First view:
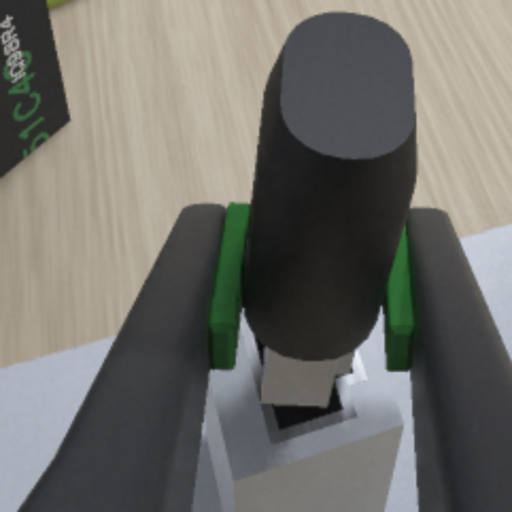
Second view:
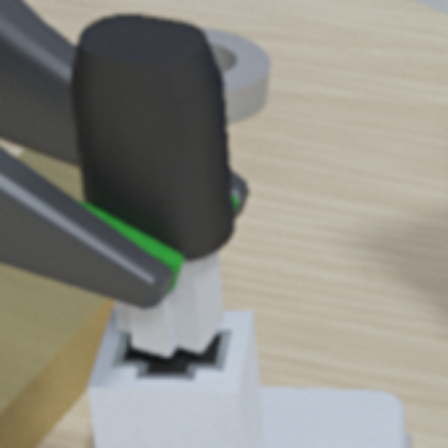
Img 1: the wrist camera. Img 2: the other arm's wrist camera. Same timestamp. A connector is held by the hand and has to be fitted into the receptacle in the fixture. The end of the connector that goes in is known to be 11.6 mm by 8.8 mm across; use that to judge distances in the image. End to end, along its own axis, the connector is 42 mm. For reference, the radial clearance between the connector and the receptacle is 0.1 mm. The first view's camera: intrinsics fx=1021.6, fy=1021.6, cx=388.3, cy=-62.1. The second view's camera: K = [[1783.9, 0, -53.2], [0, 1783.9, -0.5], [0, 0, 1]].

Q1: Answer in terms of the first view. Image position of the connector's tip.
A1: [296, 350]

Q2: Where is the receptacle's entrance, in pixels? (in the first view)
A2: [295, 365]

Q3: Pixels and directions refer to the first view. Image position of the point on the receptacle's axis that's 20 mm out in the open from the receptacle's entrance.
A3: [300, 268]

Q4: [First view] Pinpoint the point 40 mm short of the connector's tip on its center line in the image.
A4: [346, 94]

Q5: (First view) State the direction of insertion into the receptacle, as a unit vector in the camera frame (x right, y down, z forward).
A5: [-0.08, 0.73, 0.68]

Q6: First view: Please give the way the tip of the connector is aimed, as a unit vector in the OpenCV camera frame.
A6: [-0.16, 0.76, 0.63]

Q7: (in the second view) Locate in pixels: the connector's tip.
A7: [170, 326]

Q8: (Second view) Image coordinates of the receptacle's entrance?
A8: [172, 348]

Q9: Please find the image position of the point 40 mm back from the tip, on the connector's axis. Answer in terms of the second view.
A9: [142, 50]

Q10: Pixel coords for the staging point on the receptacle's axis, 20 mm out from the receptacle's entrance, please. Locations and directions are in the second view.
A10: [157, 210]

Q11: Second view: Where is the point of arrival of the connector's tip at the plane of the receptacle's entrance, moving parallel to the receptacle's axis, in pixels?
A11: [173, 348]

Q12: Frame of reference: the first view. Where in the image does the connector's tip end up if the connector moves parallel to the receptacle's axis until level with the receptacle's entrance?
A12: [295, 364]

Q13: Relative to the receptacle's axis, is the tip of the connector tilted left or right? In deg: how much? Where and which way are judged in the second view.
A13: 0 deg

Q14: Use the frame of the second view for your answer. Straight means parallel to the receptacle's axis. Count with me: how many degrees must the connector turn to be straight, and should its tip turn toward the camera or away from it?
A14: 5 degrees, toward the camera.

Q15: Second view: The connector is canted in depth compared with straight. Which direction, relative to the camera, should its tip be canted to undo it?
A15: Toward the camera

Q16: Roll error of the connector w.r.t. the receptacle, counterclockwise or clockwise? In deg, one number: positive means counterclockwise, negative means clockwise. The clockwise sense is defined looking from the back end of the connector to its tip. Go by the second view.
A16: -18

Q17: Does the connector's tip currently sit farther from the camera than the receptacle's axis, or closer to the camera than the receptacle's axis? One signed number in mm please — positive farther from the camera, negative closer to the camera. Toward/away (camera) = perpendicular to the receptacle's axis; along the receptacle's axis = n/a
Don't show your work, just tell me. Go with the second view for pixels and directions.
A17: 0.0
